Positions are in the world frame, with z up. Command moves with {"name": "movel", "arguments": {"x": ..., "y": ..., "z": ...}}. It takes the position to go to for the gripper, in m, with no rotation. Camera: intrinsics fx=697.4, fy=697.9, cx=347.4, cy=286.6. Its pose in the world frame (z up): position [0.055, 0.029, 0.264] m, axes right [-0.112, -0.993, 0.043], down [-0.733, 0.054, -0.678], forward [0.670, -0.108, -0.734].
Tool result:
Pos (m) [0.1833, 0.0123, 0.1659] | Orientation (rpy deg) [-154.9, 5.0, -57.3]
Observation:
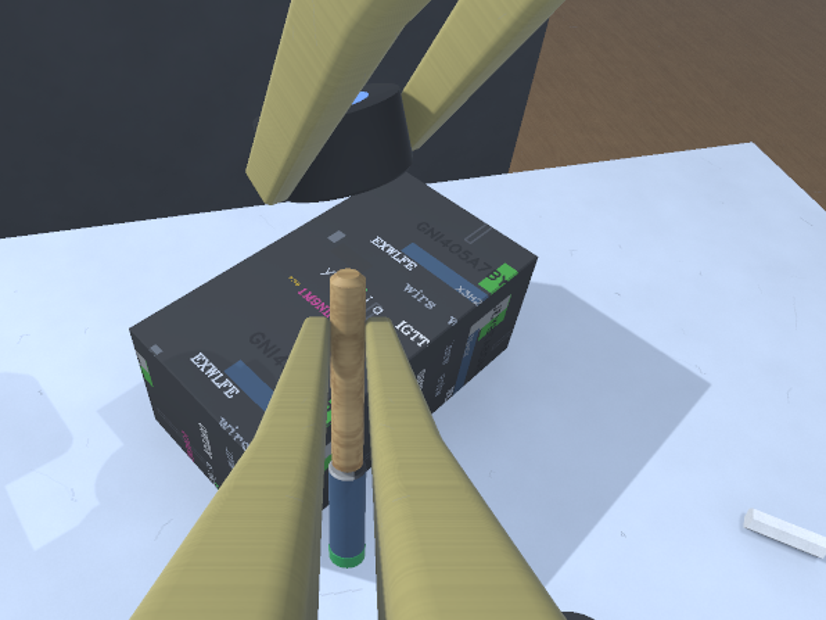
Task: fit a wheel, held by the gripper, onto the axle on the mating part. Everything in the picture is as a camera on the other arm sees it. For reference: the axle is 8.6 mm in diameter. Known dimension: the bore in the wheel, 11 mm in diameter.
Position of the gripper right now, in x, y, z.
[0.1833, 0.0123, 0.1659]

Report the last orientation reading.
[-154.9, 5.0, -57.3]

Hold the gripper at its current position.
{"name": "movel", "arguments": {"x": 0.1833, "y": 0.0123, "z": 0.1659}}
